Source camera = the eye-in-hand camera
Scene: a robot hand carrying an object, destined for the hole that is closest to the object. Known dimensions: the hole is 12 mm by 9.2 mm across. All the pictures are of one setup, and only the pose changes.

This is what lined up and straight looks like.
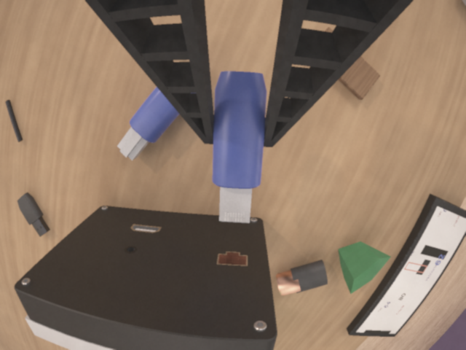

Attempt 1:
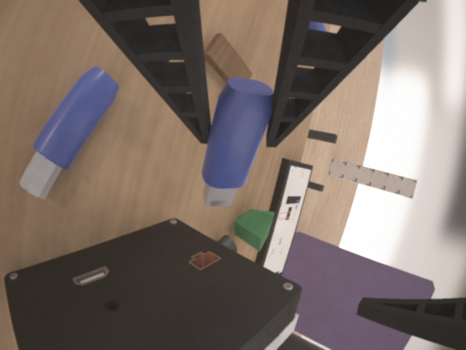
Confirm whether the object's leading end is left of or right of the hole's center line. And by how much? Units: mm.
5 mm right
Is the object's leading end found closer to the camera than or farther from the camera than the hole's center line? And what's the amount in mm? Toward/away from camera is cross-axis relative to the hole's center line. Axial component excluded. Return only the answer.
10 mm farther
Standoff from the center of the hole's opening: 25 mm

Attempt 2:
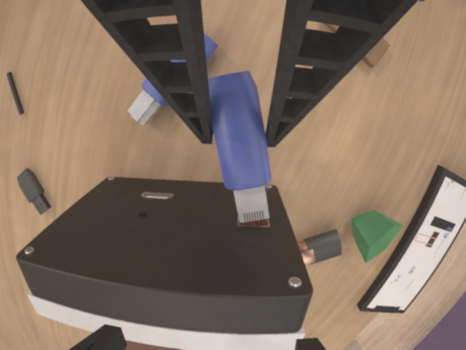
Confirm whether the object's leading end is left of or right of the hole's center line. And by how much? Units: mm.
0 mm
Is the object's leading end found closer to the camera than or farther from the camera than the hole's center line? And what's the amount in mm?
2 mm closer
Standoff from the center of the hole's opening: 3 mm

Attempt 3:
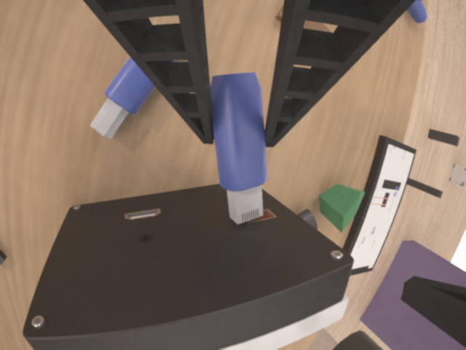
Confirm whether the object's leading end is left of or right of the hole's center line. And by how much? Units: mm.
5 mm left
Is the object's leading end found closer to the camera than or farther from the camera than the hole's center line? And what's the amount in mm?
3 mm closer
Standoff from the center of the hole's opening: 1 mm

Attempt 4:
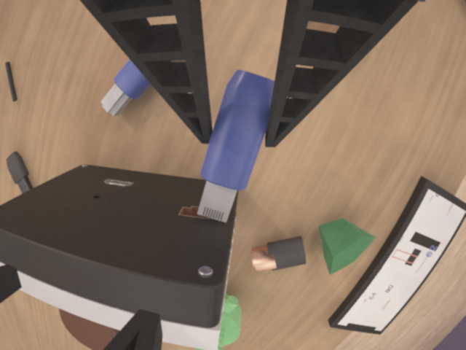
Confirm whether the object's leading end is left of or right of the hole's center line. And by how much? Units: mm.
7 mm right
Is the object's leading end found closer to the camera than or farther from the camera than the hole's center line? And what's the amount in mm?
3 mm closer
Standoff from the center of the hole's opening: 1 mm

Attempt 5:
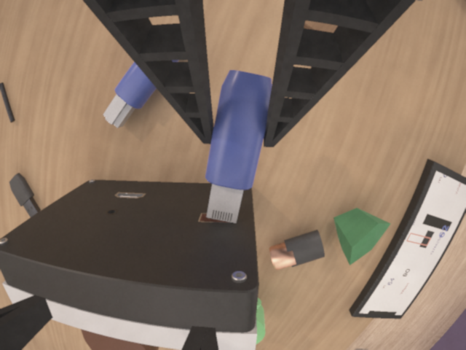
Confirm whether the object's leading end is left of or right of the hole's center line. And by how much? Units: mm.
3 mm right
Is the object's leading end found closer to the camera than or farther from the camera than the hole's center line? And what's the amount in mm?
1 mm closer
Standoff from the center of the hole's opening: 1 mm

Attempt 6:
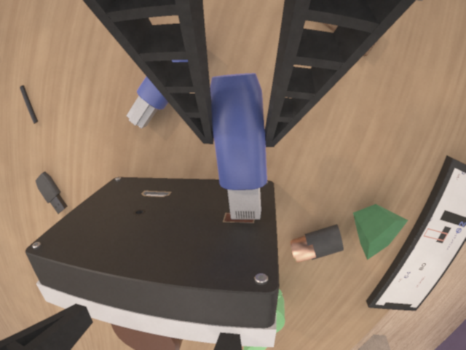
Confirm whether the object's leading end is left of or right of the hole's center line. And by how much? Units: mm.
3 mm right
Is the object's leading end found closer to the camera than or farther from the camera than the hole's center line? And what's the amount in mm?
2 mm closer
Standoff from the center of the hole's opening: 3 mm

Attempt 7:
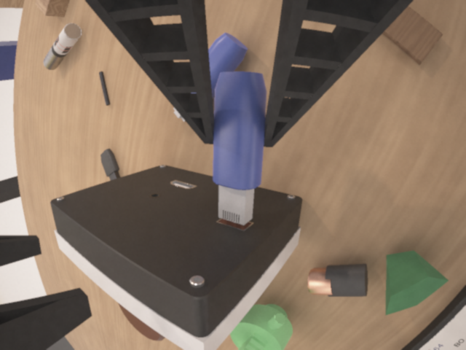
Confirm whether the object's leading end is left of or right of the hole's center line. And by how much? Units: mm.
0 mm
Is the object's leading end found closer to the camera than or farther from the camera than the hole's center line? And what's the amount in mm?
0 mm
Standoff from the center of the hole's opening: 2 mm
